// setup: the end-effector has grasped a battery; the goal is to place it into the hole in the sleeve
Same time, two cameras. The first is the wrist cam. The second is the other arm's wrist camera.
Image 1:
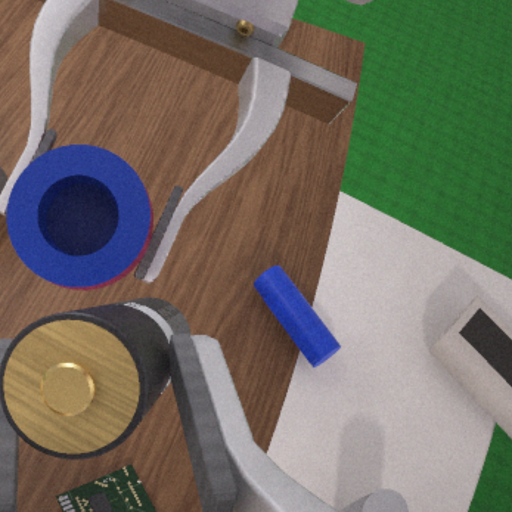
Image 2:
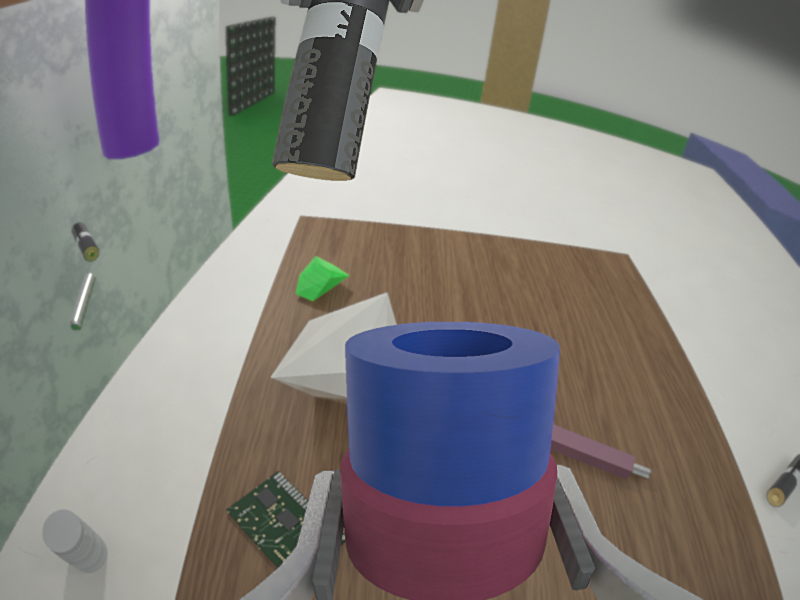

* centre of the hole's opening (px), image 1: [77, 215]
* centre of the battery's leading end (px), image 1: [147, 340]
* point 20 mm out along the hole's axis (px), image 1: [70, 208]
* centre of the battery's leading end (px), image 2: [313, 173]
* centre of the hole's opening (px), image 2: [452, 341]
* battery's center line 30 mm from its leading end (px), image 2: [345, 18]
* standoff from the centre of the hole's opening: 25.6 mm
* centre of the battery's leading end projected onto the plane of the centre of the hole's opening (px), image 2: [316, 322]
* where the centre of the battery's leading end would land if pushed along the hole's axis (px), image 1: [143, 324]
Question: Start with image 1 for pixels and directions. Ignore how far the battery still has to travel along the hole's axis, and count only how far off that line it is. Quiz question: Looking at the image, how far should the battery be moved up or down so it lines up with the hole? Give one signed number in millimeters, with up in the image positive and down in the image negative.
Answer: +22.7 mm
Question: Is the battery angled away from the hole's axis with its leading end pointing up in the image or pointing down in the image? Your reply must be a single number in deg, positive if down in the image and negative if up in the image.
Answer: 2
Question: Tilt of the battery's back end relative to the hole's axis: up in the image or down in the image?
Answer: up
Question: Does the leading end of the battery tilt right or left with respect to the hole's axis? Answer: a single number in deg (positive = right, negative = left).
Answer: 10
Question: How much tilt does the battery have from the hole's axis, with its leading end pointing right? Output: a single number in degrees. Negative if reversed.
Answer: 10
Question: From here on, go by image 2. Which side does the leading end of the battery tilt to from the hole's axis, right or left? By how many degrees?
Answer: left, 10 deg
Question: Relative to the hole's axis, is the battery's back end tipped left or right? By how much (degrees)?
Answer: right, 10 deg
